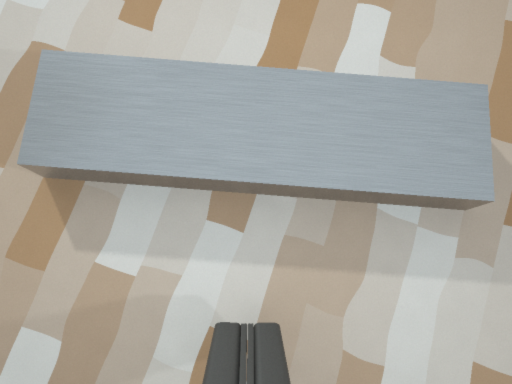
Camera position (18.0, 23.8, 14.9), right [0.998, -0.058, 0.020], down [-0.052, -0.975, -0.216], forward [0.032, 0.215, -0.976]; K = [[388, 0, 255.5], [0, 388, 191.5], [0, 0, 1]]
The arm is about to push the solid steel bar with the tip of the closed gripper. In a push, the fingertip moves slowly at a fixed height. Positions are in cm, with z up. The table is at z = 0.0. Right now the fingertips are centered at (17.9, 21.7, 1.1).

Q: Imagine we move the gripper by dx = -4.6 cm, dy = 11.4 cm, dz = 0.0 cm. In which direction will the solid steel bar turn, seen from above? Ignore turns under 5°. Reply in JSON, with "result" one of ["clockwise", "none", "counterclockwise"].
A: {"result": "clockwise"}
